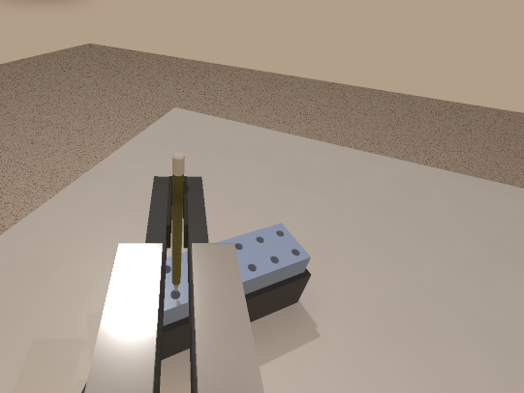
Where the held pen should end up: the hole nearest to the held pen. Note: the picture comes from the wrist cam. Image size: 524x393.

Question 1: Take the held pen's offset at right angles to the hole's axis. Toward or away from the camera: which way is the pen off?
Toward the camera

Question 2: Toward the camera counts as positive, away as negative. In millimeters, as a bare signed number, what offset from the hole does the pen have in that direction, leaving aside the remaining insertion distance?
1.6

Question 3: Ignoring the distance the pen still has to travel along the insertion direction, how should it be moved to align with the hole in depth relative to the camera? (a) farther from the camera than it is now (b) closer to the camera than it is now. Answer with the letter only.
a

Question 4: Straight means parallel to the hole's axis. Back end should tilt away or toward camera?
toward
